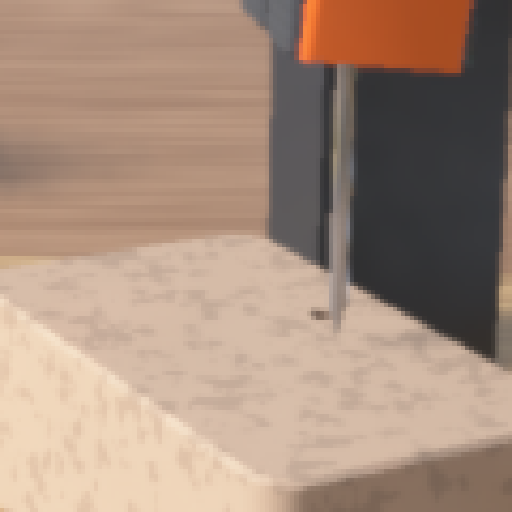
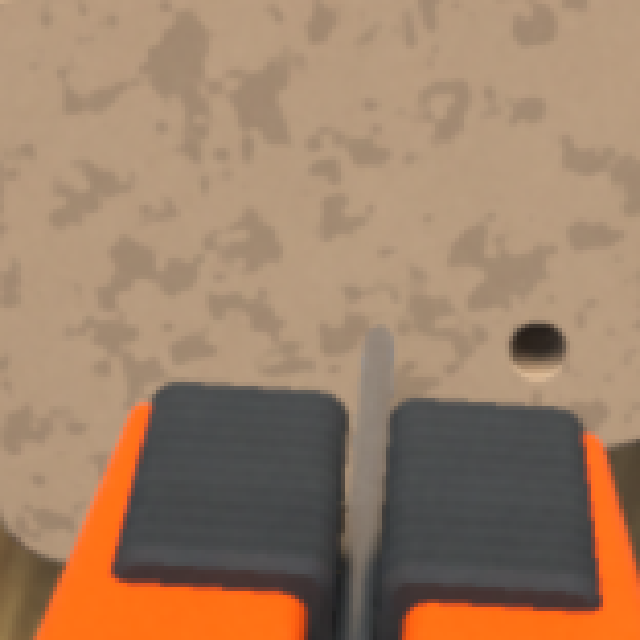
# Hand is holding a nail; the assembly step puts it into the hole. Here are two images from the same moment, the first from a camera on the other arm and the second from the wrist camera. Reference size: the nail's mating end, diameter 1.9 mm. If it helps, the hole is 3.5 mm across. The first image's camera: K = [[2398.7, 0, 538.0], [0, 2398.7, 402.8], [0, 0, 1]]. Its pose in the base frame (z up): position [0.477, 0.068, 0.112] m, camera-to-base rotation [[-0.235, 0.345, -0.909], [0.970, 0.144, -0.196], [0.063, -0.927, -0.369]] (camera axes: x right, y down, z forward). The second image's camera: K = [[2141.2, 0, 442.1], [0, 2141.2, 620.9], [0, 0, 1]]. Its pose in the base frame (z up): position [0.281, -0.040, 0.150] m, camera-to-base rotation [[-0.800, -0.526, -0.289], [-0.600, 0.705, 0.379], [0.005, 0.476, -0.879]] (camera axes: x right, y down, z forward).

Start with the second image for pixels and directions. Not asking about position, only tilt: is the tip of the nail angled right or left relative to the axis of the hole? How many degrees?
Right, 1°
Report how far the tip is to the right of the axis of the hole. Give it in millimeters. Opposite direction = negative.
-9.7
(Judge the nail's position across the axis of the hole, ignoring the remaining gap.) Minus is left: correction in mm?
9.7 mm
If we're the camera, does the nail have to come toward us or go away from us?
away from us
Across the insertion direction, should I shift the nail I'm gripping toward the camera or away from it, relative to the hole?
I should shift it away from the camera.
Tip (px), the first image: [336, 332]
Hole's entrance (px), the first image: [326, 314]
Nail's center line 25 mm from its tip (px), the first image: [345, 95]
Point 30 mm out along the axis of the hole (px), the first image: [335, 38]
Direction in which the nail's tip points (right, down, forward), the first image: [-0.07, 0.92, 0.38]
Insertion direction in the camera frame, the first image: [-0.06, 0.93, 0.37]
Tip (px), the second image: [380, 326]
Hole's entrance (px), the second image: [538, 350]
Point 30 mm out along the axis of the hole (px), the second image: [564, 568]
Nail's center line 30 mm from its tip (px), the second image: [361, 542]
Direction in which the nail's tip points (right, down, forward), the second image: [0.00, -0.48, 0.88]
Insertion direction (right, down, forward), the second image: [0.00, -0.48, 0.88]
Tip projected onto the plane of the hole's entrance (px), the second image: [380, 316]
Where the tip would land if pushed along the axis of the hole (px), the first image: [336, 347]
